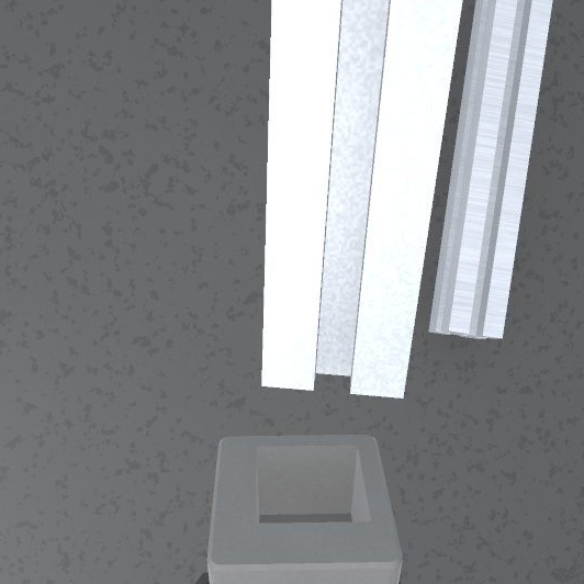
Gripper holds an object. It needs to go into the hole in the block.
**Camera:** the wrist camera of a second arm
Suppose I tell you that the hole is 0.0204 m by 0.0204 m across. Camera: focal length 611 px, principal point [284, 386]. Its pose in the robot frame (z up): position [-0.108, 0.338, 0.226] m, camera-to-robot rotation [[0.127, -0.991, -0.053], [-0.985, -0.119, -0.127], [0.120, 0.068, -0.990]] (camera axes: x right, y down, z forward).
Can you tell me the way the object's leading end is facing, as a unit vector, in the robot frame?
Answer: [-0.91, -0.12, -0.40]
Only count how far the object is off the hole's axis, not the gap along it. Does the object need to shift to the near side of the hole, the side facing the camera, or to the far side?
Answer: far
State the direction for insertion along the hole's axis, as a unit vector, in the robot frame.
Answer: [-0.84, -0.17, -0.52]
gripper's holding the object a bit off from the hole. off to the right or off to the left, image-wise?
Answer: to the right
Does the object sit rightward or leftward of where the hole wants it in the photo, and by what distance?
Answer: Rightward, 3.2 mm
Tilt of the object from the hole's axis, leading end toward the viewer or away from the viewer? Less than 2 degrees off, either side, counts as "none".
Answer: Toward
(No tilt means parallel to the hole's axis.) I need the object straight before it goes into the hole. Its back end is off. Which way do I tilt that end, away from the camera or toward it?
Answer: Toward the camera.
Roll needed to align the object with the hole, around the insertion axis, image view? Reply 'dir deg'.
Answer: ccw 8
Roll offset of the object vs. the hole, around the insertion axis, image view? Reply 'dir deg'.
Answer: cw 8
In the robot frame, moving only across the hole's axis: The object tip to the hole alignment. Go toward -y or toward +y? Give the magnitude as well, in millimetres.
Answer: 2.7 mm +y
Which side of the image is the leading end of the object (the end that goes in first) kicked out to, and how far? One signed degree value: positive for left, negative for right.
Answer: 2°
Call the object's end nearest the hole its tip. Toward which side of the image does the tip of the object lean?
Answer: Left
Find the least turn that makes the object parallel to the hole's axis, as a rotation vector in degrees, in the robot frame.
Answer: [0, -8, 3]
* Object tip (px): [334, 362]
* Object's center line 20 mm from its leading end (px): [345, 233]
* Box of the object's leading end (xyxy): [261, 332, 403, 398]
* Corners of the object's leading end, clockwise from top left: [277, 332], [395, 342], [403, 398], [261, 386]
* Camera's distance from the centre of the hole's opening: 11.7 cm
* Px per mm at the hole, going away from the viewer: 3.7
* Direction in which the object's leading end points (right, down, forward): [-0.04, 0.88, 0.46]
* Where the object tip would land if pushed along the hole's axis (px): [326, 496]
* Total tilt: 8 degrees
